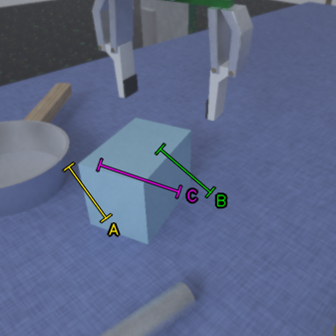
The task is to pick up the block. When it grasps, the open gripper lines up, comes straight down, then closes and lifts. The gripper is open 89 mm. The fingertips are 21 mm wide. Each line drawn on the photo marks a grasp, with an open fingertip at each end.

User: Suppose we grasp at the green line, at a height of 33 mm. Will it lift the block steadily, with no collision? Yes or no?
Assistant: No
